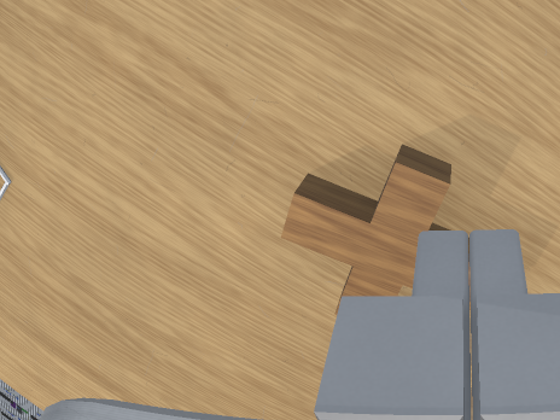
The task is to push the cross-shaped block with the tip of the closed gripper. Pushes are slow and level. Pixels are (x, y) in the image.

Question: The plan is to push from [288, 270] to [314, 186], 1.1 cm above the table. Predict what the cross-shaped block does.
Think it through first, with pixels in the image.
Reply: In the image, it goes mostly up.
The center of mass is at [389, 242].
The push's line passes left of the center of mass.
Pushing up, left of the center of mass, turns it clockwise.
Answer: It slides, and turns clockwise by about 35° (seen from above).
